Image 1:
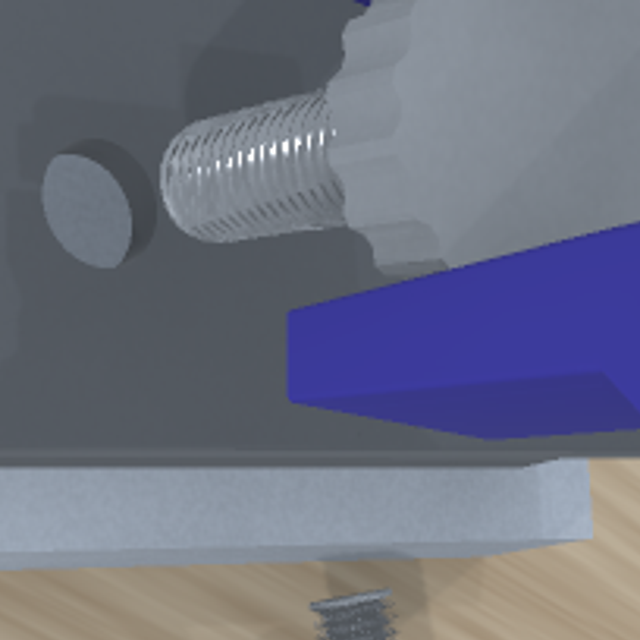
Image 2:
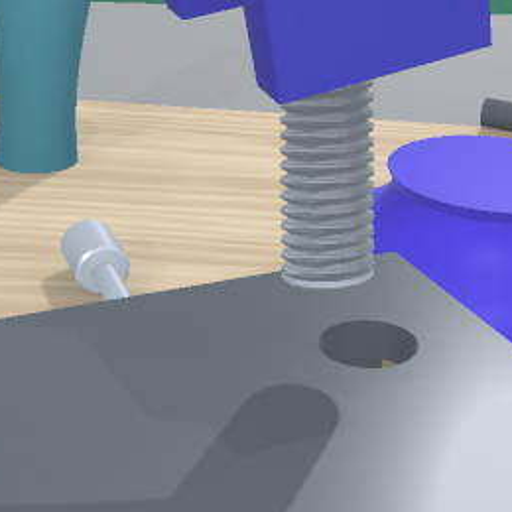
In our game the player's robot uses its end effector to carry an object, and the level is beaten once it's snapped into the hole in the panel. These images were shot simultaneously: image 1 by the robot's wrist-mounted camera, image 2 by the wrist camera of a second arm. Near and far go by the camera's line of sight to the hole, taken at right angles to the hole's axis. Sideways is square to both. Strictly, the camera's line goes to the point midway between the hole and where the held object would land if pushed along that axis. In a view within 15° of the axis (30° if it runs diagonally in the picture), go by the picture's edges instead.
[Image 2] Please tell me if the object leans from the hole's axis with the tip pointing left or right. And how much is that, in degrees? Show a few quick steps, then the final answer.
Tip at [328, 276]
10 mm back along its center line: [327, 185]
If it were straight, that would be at [335, 189]
The difference has a component of 8.4 px left
At about 9.73 px/mm, that's 8.4 / 9.73 = 0.9 mm
Its tail end leans asin(0.9 / 10) = 5° that way, so its tip points right
So: right, 5°

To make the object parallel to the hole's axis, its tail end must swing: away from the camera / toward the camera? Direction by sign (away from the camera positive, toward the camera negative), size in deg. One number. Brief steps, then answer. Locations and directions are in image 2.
If it were straight, the object would be seen about 65° from end-on
It's seen about 73° from end-on
Its tail end leans 73 - 65 = 8° away from the camera, so its tip points toward the camera
So: -8

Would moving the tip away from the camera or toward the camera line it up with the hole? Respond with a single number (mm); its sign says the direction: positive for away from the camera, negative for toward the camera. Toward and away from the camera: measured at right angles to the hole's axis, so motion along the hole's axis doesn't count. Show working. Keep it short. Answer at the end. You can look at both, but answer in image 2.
Image 2: tip at [328, 276], hole at [368, 343]
Image 1: tip at [208, 182], hole at [100, 203]
Let g be the gap along the axis, d the offset away from image 2's camera, and s the offset to the right in image 2
s ≈ -4.9 mm
In image 2 it looks 6.8 mm out along the axis: 0.88 g + 0.47 d + 0.01 s = 6.8
In image 1 it looks 8.7 mm out along the axis: 0.52 g - 0.73 d - 0.44 s = 8.7
Solving: g = 9.1 mm, d = -2.5 mm
So: 2.5

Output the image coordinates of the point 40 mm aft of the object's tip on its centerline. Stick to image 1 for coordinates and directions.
[517, 122]

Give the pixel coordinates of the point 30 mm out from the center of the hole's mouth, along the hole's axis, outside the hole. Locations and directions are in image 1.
[288, 92]

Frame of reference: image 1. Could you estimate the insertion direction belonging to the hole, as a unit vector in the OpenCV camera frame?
[-0.48, 0.02, 0.88]

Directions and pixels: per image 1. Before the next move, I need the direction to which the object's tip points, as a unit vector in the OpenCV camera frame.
[-0.48, -0.16, 0.86]

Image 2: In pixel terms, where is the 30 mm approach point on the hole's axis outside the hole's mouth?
[392, 87]

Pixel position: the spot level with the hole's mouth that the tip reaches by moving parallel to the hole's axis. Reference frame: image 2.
[322, 352]

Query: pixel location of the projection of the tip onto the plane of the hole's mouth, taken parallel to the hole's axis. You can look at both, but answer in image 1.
[156, 210]
